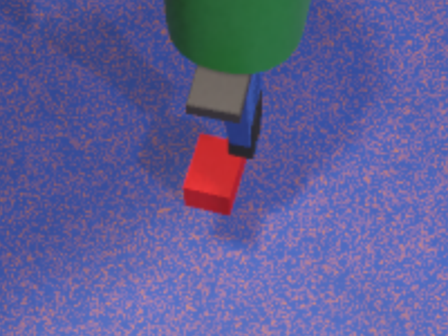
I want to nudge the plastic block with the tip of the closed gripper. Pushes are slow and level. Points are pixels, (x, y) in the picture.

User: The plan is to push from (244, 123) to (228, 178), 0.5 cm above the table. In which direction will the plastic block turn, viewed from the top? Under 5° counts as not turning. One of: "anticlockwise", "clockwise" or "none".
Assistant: clockwise
